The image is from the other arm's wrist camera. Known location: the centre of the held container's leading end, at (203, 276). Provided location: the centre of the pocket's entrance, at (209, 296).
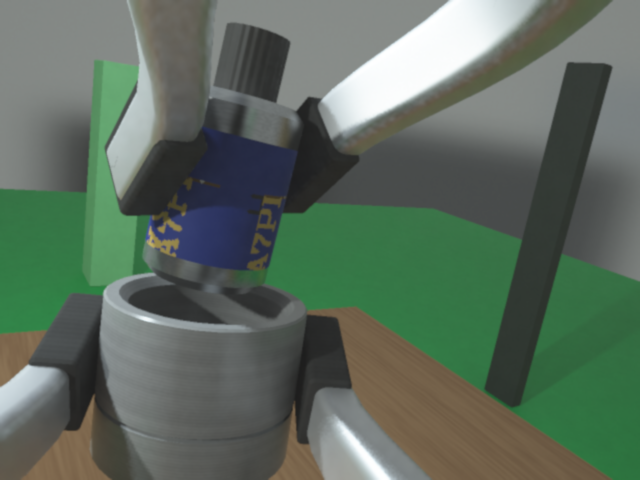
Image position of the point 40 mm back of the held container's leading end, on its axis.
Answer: (249, 75)
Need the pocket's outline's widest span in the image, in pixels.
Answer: 157 px
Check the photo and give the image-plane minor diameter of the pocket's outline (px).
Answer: 43 px
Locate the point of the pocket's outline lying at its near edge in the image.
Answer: (207, 320)
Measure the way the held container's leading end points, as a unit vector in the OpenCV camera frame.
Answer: [-0.25, 0.96, 0.15]
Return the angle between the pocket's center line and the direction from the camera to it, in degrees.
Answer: 74°
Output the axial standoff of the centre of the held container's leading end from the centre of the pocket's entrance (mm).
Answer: 2.2 mm
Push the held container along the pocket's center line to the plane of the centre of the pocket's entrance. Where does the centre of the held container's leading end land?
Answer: (202, 287)
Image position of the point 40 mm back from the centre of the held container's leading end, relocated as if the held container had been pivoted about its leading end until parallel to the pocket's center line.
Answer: (227, 71)
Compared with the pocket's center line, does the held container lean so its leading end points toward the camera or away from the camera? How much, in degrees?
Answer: Away, 1°
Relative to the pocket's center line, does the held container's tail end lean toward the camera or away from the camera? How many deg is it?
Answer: Toward, 1°
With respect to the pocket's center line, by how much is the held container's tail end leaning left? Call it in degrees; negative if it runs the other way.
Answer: -6
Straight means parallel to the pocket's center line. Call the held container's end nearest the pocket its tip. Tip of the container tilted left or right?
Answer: Left
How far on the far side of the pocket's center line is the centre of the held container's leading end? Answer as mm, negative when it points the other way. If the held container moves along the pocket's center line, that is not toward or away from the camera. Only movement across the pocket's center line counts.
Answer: 6.1
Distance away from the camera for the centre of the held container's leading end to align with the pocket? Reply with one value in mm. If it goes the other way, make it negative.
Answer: -6.1
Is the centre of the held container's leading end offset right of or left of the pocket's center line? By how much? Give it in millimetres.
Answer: Left, 1.6 mm
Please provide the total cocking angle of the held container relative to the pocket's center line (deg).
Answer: 6°
